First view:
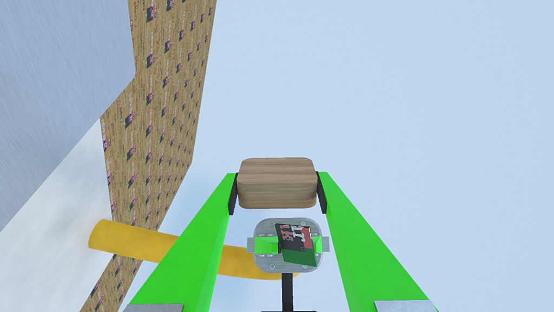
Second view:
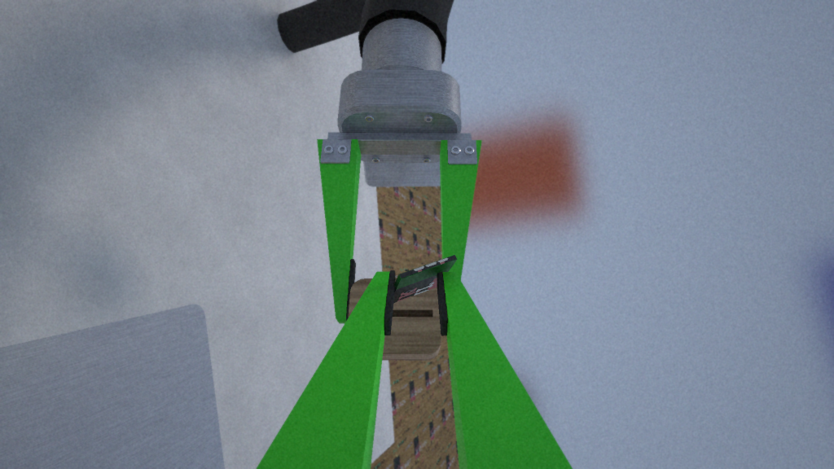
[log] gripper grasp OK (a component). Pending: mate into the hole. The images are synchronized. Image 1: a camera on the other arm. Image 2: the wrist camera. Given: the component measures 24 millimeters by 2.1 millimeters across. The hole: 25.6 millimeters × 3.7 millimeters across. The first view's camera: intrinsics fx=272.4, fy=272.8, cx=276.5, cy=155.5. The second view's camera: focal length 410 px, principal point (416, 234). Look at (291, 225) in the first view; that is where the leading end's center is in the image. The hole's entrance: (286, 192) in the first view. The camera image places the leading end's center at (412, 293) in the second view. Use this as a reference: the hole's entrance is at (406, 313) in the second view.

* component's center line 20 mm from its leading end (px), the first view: (297, 249)
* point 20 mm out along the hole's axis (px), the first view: (286, 219)
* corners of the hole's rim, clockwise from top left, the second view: (381, 309), (432, 309), (432, 317), (380, 316)
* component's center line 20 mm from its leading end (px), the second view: (422, 277)
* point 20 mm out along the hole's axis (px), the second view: (406, 300)
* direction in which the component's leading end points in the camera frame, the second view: [-0.20, 0.45, 0.87]
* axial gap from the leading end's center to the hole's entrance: 23.0 mm
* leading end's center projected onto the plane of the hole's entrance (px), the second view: (413, 309)
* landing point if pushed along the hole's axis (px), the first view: (292, 194)

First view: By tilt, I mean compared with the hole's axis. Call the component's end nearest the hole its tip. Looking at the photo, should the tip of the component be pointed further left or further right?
It should be pointed further right.

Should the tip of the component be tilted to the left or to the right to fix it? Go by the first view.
The tip should be tilted to the right.

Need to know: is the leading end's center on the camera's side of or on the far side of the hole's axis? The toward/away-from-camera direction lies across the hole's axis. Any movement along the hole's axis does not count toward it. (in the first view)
camera's side

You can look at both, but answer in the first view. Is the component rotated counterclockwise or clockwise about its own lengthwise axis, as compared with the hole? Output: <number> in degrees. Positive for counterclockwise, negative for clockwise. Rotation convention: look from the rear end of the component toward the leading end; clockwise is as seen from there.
24

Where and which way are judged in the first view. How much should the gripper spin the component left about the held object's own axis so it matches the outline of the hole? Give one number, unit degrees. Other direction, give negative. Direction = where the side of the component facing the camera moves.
-24

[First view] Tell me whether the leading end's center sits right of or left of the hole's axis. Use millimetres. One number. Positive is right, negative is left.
3.2

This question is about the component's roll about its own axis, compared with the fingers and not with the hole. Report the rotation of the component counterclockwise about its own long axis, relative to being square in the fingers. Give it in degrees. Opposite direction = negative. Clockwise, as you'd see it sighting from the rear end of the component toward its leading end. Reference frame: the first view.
24
